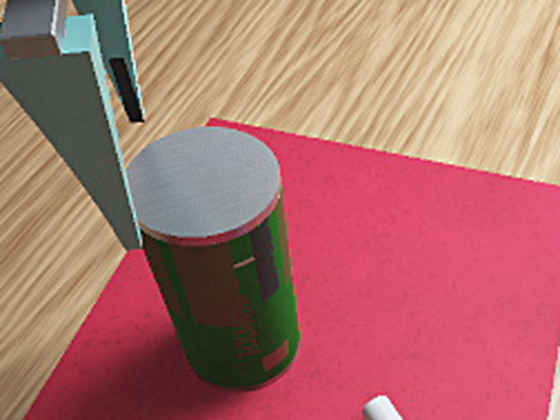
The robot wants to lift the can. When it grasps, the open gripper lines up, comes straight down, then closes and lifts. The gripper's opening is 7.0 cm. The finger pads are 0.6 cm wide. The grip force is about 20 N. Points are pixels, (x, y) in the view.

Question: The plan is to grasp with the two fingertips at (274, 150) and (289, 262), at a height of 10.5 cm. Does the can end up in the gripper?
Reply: No.
